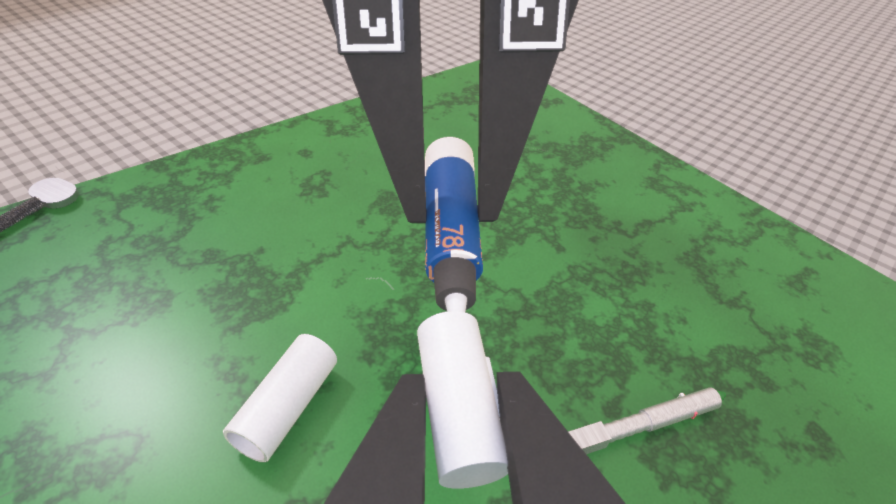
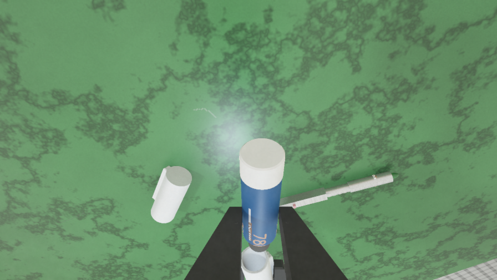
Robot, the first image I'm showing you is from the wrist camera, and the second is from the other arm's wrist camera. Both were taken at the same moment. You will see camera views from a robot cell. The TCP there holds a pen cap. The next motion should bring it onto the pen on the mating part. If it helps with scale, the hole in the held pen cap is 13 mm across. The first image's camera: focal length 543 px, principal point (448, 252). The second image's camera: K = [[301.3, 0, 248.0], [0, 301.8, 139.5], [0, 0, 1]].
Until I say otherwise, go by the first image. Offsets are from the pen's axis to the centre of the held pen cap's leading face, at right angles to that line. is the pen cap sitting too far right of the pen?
no

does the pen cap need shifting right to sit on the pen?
yes

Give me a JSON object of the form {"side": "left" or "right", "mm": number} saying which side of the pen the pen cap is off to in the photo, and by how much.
{"side": "left", "mm": 2.6}

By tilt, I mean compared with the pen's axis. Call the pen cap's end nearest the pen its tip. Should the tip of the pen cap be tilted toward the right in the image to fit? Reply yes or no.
yes

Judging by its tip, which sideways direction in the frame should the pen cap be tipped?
Right

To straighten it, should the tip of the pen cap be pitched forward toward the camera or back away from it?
The tip should be pitched back away from the camera.

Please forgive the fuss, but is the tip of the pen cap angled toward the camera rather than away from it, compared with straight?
Yes

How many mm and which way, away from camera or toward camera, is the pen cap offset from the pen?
3.4 mm toward the camera.

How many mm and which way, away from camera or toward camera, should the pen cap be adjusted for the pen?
3.4 mm away from the camera.

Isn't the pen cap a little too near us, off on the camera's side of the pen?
Yes
